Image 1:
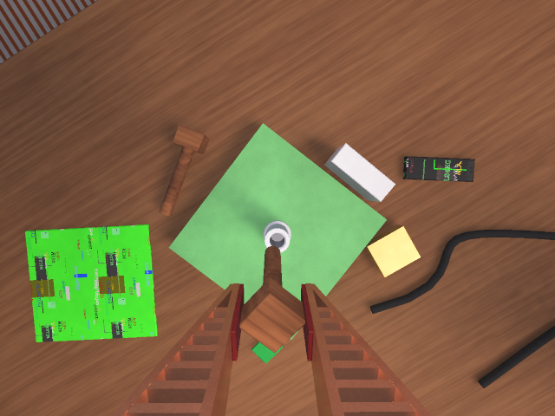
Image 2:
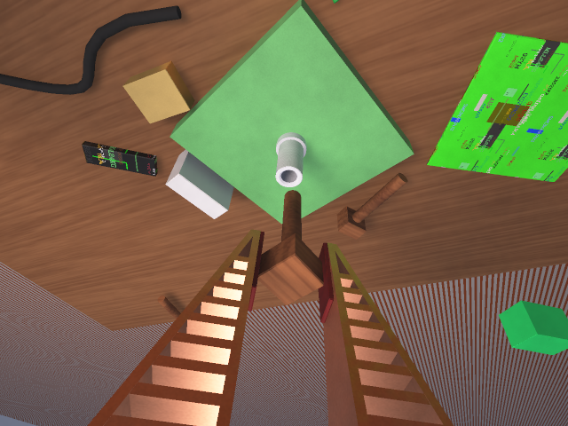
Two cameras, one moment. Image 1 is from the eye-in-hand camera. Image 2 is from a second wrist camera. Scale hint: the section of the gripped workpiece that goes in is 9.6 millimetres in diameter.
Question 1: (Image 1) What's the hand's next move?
Swing the gripped workpiece's back end 13.8° toward the top of the picture, pivoting on its leading end. Shift the gripped workpiece 3 mm to the right and 4 mm toward the top of the picture. Then push it straight in.
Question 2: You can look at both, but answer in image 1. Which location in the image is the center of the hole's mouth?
(277, 240)
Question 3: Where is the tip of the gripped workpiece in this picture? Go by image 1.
(272, 253)
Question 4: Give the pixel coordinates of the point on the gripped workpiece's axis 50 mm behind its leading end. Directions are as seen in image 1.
(272, 298)
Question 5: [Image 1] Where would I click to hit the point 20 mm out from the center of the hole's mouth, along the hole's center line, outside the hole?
(276, 245)
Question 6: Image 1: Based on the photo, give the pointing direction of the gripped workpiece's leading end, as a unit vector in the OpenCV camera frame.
[-0.01, -0.30, 0.95]
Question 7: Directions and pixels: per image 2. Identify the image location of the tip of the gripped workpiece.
(292, 197)
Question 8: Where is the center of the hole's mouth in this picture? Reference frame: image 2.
(289, 177)
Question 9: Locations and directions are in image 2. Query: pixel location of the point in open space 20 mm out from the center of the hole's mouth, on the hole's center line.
(287, 199)
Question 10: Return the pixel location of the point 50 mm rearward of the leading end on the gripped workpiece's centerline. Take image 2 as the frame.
(291, 251)
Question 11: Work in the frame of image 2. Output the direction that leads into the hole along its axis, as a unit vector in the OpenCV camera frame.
[0.06, -0.72, 0.69]
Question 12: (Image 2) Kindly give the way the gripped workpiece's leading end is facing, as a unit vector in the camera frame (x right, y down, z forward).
[0.03, -0.53, 0.85]
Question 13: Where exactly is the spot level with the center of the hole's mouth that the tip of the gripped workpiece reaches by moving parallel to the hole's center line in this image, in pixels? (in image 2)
(294, 173)
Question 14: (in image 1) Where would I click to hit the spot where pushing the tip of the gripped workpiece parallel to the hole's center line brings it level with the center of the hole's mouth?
(273, 246)
